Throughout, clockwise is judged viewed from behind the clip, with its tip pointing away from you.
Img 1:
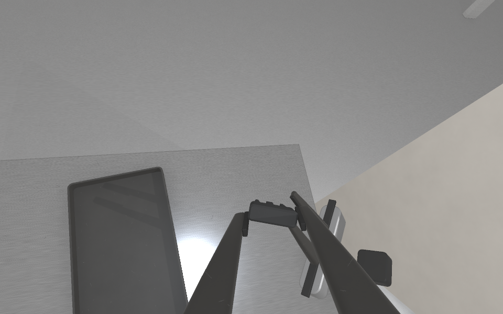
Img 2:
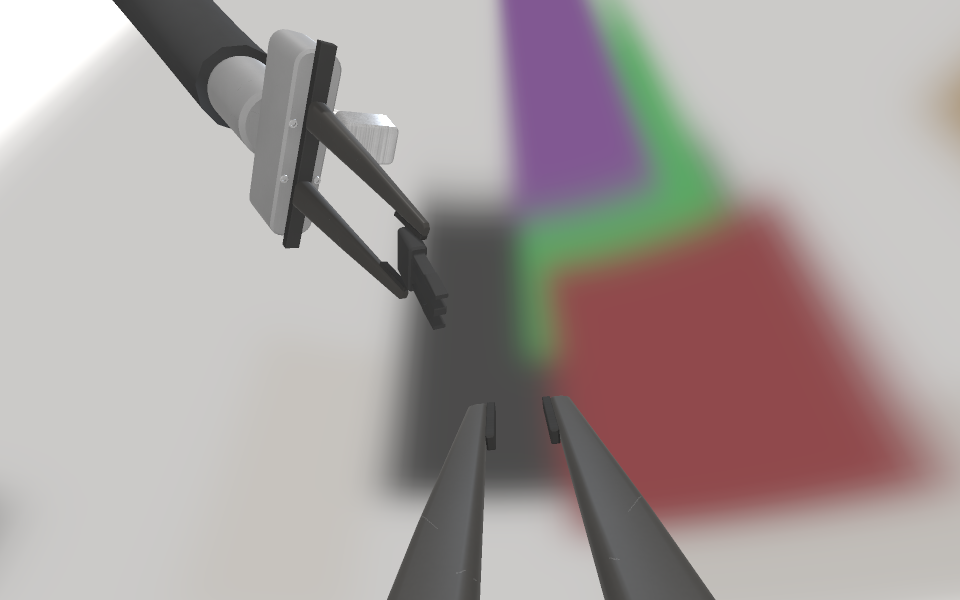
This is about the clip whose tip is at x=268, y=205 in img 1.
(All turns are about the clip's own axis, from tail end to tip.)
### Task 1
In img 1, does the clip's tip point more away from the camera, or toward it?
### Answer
Away
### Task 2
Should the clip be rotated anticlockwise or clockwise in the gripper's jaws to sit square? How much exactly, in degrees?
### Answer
Anticlockwise, 16°
